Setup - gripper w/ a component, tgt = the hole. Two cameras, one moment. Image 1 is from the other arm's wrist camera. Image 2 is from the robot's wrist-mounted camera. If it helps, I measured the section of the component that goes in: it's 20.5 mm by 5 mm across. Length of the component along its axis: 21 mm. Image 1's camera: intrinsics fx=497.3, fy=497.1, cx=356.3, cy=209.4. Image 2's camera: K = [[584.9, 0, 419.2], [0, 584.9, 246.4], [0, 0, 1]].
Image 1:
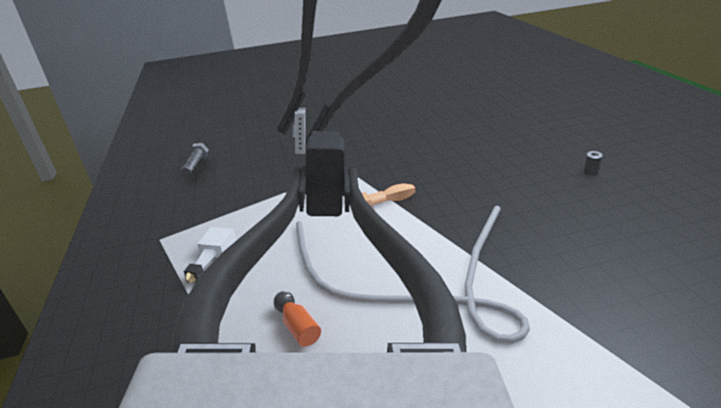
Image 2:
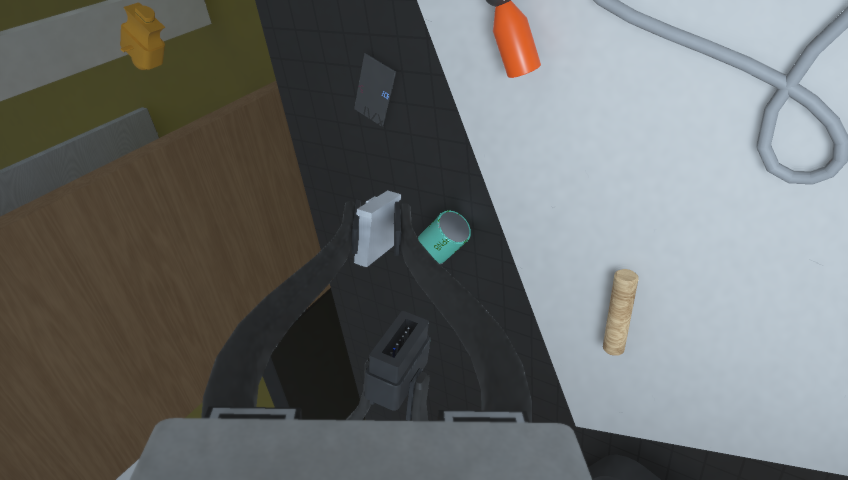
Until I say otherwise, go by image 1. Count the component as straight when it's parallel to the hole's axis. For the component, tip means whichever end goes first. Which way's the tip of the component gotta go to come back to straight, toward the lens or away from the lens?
Away
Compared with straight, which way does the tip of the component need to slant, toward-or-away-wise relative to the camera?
Away from the camera
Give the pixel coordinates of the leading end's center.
(300, 133)
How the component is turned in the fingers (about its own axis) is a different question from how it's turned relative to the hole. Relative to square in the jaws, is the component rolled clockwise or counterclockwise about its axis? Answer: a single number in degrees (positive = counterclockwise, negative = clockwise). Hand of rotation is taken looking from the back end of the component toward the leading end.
-27
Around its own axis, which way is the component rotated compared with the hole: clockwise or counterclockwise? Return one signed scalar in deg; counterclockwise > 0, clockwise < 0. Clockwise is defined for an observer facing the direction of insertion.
0
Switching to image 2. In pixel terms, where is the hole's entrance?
(400, 337)
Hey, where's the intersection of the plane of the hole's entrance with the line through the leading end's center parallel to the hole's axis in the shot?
(371, 325)
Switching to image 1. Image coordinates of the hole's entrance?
(325, 161)
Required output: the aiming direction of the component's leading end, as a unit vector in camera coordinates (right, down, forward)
[0.10, 0.30, -0.95]
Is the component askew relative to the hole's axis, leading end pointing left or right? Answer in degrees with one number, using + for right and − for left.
+2
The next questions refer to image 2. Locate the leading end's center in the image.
(374, 254)
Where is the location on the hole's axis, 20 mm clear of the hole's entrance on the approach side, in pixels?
(403, 299)
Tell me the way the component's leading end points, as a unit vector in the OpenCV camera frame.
[-0.12, 0.89, 0.44]
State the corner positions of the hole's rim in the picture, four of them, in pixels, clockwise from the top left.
(406, 318), (418, 323), (394, 358), (381, 352)
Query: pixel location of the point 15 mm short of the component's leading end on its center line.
(378, 216)
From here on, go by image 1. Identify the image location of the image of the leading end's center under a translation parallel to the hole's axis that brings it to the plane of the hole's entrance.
(296, 160)
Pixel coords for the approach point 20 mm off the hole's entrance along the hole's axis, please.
(325, 145)
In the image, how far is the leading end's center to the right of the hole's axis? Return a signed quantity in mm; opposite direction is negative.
-12.9
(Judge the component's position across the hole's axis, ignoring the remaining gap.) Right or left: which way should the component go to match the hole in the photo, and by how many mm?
Right, 12.9 mm
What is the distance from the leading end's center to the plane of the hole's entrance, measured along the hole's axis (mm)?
35.5 mm
